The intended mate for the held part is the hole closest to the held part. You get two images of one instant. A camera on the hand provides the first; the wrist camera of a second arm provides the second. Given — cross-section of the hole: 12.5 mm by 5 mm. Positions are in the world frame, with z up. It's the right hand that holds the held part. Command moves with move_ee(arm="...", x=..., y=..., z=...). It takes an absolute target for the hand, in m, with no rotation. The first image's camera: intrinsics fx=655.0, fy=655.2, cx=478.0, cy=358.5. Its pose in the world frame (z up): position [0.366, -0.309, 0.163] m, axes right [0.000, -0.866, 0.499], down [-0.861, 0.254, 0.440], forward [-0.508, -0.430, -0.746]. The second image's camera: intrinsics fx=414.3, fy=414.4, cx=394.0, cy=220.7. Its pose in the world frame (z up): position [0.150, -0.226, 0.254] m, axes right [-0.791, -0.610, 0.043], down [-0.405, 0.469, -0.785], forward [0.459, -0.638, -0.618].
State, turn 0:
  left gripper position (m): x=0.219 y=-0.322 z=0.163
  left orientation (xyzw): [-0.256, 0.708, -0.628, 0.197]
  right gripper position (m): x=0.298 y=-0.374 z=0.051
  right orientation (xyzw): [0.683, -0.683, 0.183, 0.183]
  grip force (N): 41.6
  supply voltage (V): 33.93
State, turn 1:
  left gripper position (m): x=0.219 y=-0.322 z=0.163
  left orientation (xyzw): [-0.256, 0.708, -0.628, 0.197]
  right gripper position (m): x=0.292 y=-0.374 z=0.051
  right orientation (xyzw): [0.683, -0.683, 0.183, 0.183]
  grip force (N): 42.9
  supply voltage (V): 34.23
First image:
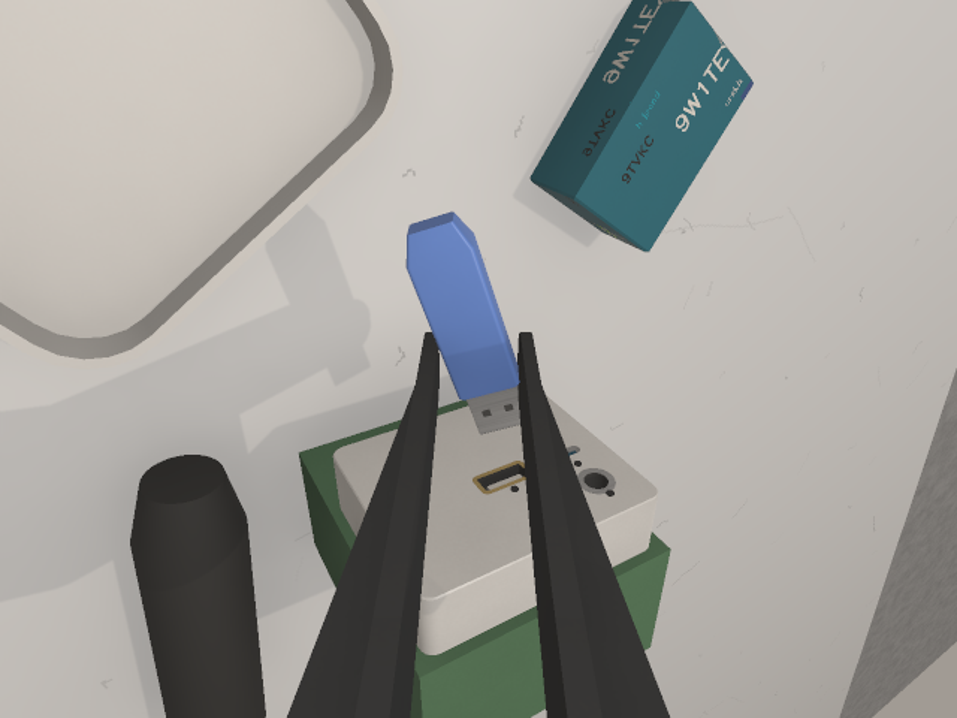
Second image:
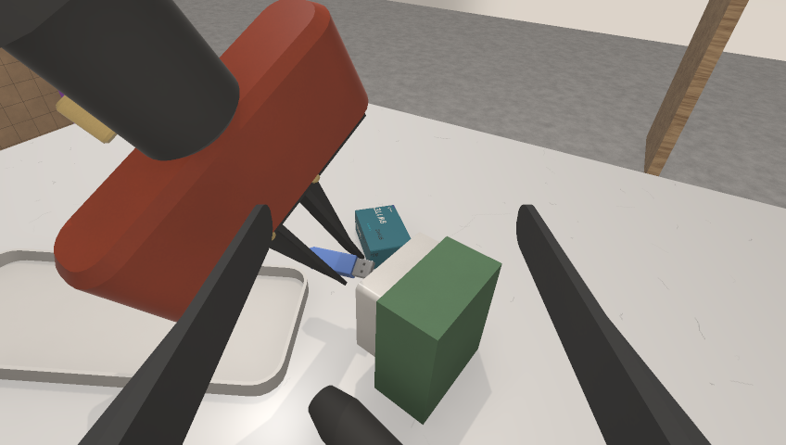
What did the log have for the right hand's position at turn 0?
x=0.298 y=-0.374 z=0.051
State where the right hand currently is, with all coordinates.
x=0.292 y=-0.374 z=0.051
